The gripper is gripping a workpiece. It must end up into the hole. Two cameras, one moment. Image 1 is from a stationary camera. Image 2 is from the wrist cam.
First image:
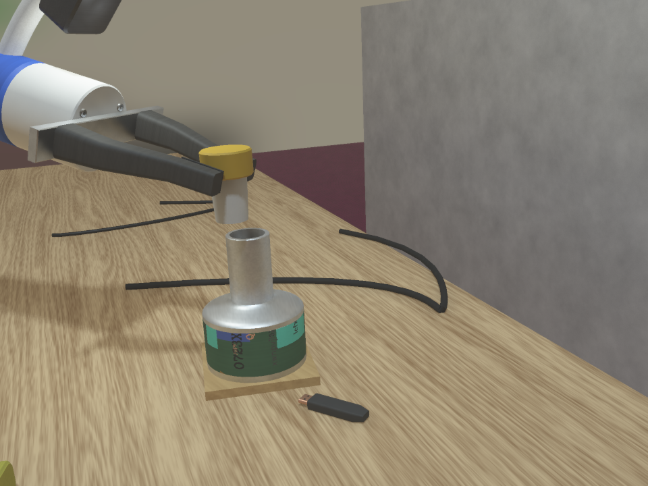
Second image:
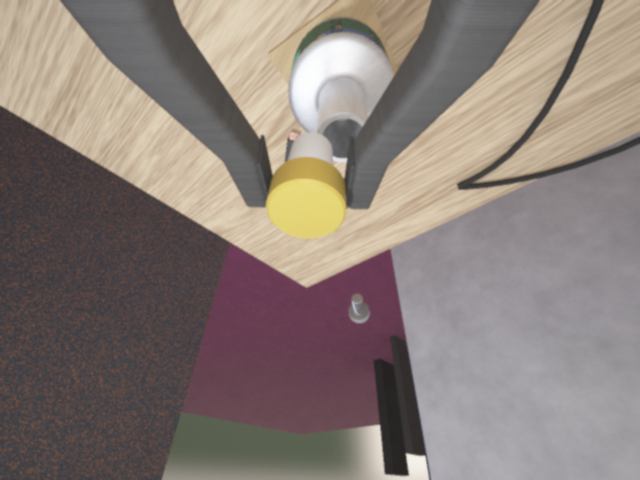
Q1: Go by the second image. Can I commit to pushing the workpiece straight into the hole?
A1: No. Shift the workpiece 15.2 mm right and 1.5 mm away from the camera. Then slide it straight in.
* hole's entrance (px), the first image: (247, 233)
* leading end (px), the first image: (232, 219)
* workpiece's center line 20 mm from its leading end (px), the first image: (228, 186)
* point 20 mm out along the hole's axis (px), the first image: (244, 201)
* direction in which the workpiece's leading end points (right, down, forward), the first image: [0.06, 0.95, 0.30]
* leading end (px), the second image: (311, 151)
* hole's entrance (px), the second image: (343, 139)
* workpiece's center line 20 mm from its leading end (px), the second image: (309, 177)
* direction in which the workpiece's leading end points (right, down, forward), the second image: [0.03, -0.75, 0.66]
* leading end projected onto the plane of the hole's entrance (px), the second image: (312, 136)
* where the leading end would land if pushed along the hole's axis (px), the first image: (234, 240)
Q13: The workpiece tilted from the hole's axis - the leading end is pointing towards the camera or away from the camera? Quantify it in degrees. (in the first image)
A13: 0°
